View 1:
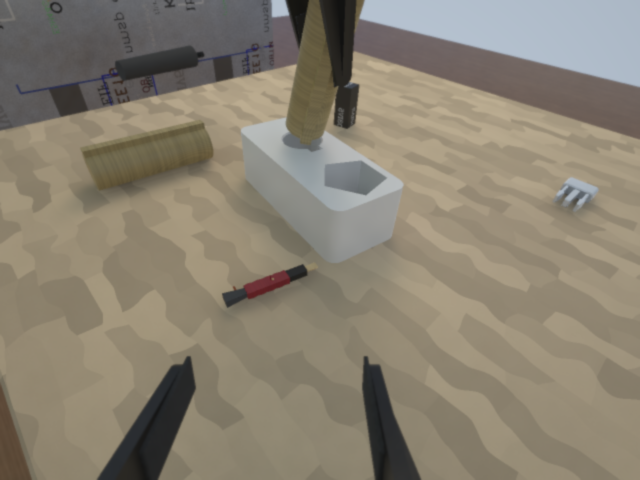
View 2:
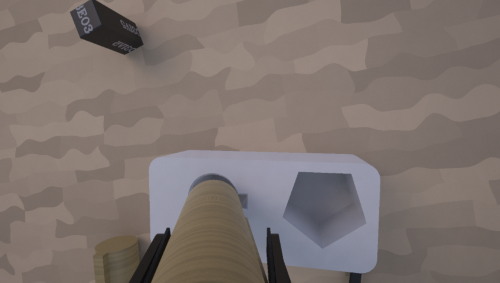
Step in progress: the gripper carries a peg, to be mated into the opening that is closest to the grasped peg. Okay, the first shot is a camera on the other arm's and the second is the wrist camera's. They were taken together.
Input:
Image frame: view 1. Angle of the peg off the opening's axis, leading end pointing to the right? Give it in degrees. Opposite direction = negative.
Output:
-11
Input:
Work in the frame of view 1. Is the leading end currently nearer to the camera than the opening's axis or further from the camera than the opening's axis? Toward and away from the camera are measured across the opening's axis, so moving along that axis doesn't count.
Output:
nearer
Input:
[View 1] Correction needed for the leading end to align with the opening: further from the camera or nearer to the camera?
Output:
further
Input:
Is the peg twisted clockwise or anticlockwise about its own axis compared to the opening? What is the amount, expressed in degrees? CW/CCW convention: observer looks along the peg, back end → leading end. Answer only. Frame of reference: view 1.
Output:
31° clockwise
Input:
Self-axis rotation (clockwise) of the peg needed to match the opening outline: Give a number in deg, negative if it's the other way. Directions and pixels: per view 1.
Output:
-31
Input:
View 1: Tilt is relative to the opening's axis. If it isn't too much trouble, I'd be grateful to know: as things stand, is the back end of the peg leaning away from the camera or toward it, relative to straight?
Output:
Toward
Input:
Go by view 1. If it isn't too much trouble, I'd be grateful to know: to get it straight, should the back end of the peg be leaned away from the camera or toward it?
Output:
Away
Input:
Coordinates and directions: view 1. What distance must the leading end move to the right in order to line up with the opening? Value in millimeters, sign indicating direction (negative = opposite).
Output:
-2
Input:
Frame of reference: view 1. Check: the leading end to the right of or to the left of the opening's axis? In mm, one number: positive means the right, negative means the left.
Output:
2
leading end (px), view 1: [305, 126]
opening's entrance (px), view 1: [302, 139]
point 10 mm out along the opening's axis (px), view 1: [302, 126]
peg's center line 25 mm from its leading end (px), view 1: [312, 97]
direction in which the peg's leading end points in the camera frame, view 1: [-0.23, 0.54, 0.81]
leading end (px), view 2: [213, 206]
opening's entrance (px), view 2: [213, 200]
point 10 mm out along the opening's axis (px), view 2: [207, 205]
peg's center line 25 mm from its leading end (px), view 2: [212, 223]
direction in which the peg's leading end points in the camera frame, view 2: [-0.12, -0.06, 0.99]
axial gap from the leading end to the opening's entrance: 12 mm
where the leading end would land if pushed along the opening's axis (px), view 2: [219, 200]
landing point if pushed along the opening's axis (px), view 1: [304, 141]
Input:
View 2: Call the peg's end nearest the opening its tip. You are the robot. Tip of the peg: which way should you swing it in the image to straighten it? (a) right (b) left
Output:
a
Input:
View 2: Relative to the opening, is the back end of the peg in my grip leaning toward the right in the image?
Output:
Yes
